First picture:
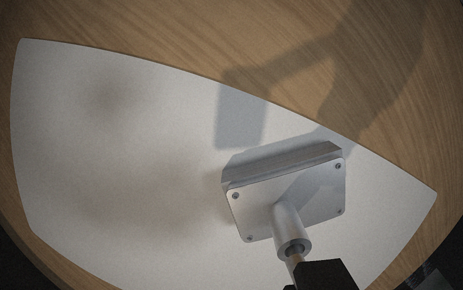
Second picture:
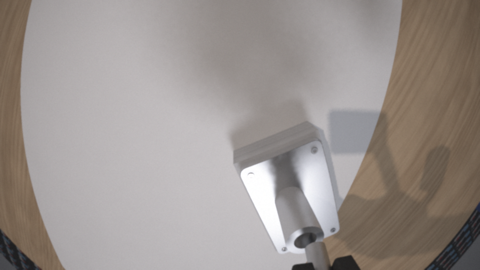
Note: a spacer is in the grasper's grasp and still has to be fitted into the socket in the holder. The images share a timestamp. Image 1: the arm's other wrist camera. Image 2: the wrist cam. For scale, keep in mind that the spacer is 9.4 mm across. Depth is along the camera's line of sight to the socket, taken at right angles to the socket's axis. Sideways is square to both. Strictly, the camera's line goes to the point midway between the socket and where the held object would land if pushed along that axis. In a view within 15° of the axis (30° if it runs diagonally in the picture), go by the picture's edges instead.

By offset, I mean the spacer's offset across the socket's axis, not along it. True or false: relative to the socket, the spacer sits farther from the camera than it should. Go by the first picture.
False
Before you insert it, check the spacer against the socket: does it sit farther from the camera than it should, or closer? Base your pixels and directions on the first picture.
Closer
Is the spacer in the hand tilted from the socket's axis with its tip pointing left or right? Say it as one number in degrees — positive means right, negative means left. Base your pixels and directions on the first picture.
-6
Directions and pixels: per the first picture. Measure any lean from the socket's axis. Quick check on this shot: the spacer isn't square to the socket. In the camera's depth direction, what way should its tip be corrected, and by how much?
Away from the camera, 7°
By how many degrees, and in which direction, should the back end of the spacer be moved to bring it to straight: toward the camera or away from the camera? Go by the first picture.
7°, toward the camera
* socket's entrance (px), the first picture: (294, 250)
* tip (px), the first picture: (293, 259)
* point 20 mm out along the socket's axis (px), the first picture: (304, 281)
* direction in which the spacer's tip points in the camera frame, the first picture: [-0.14, -0.36, 0.92]
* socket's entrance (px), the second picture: (305, 240)
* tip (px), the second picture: (315, 247)
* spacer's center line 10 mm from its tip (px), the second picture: (319, 266)
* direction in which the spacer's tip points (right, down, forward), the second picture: [0.05, -0.44, 0.90]
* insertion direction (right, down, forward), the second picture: [0.00, -0.30, 0.95]
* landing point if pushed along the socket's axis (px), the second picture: (310, 236)
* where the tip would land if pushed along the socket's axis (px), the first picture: (290, 248)
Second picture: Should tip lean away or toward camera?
away
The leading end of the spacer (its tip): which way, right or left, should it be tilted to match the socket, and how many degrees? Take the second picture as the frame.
Left, 6°
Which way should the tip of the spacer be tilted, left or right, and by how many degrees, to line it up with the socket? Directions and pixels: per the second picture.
Left, 6 degrees
